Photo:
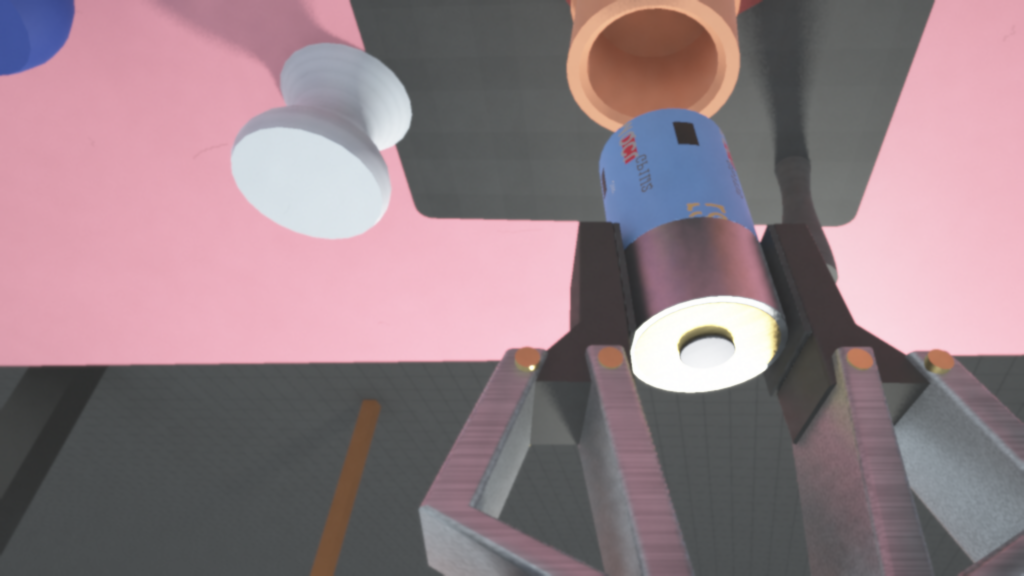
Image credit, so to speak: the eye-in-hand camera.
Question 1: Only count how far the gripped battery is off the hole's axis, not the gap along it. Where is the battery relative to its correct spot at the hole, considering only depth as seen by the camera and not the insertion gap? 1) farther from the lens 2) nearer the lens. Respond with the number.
1
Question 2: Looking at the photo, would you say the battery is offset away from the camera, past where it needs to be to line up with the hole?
Yes
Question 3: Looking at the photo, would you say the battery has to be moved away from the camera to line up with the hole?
No
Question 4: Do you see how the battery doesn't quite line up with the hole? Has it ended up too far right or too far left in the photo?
It's ended up too far right.
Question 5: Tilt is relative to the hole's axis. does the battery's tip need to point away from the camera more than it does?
no
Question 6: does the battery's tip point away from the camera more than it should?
yes
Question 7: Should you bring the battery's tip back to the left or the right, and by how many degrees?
The right, 9°
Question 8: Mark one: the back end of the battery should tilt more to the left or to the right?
left
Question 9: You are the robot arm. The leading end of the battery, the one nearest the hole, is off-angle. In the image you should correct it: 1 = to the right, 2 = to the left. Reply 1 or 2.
1
